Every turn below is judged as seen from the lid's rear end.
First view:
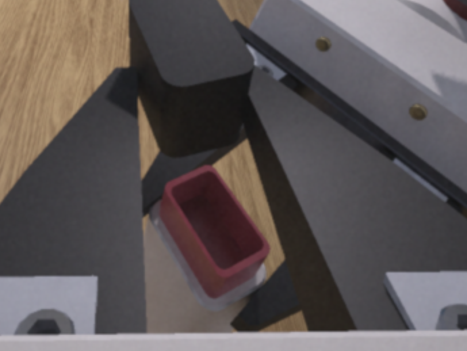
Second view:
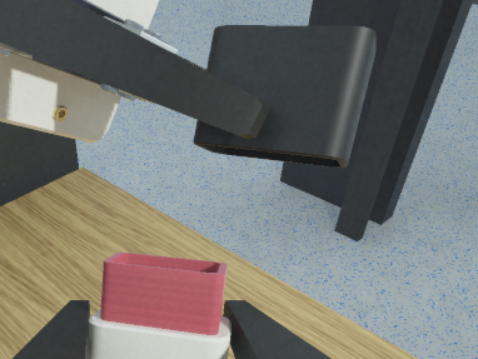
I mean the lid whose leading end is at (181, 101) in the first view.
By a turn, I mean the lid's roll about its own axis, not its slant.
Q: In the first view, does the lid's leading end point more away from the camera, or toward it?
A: away

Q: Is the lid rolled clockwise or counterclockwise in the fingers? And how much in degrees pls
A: counterclockwise, 15.2 degrees
